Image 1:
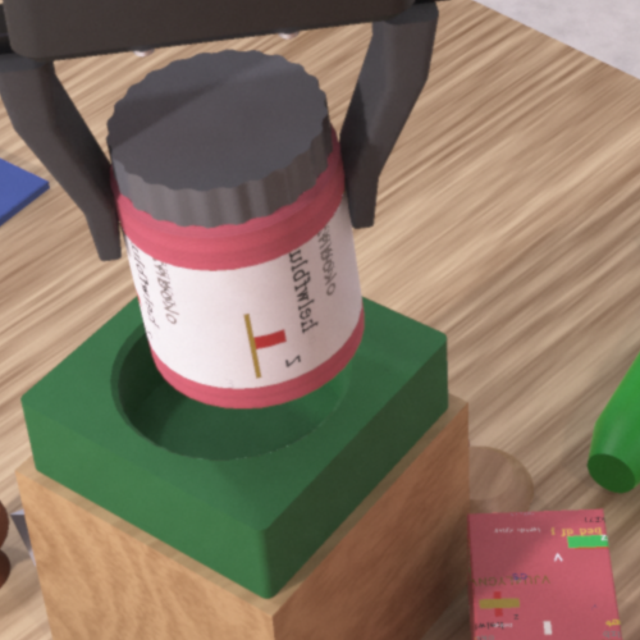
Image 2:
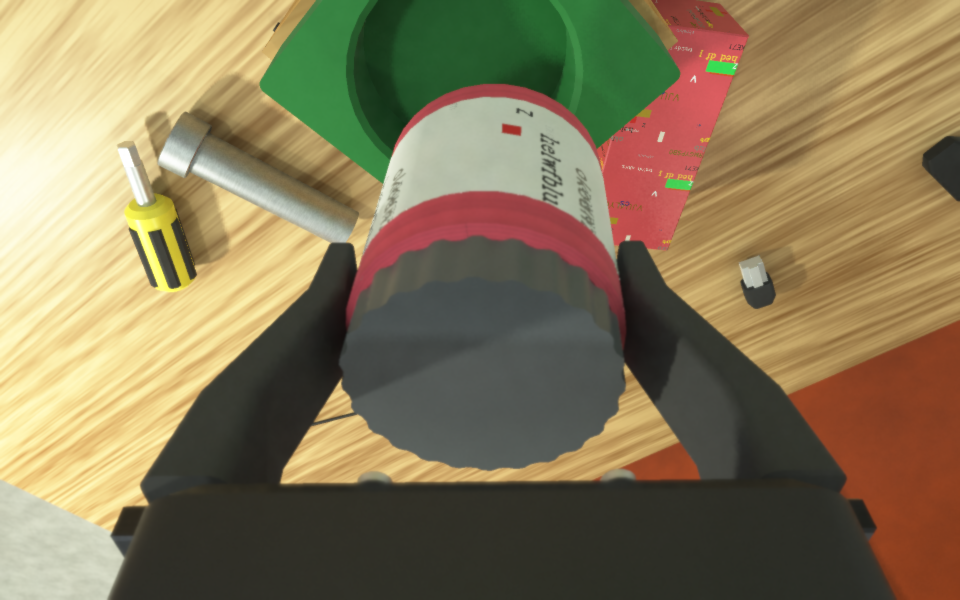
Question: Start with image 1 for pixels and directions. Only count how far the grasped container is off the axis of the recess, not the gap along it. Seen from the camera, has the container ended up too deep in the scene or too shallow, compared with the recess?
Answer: Too shallow
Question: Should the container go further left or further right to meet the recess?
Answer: left
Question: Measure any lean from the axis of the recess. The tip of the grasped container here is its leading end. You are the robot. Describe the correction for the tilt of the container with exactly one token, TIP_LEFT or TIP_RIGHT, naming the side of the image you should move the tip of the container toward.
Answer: TIP_LEFT
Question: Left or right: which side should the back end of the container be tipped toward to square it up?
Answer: Right
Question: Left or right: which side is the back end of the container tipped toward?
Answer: Left
